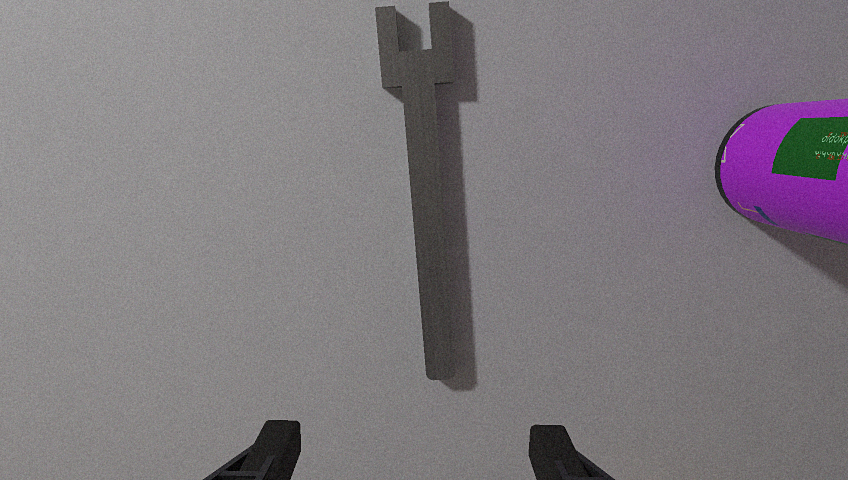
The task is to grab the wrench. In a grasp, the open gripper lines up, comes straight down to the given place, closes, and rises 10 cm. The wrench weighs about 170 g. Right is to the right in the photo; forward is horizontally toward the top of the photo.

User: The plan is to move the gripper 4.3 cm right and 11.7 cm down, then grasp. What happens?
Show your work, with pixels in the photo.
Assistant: Open fingertips: [447, 298] and [571, 300]
Their height above the table: 0.6 cm
Way in: a finger hits the wrench at [429, 307].
Answer: A finger hits the wrench on the way in.
